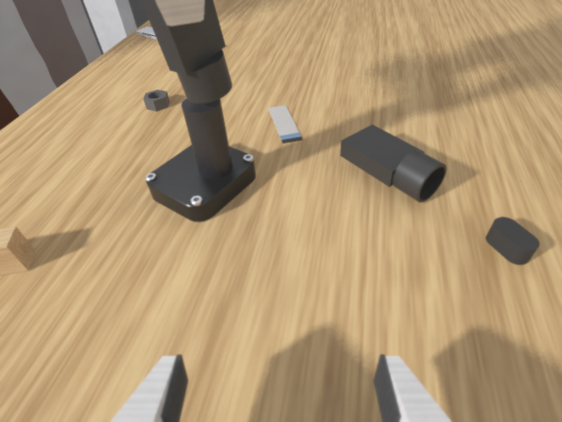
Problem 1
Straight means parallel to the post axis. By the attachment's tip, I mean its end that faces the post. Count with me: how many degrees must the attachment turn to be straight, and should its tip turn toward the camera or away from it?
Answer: 4 degrees, toward the camera.
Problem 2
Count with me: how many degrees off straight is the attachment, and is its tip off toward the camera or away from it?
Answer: 4 degrees, away from the camera.
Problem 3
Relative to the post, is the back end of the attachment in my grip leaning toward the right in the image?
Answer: No
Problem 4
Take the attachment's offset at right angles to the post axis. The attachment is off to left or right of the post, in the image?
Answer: Right
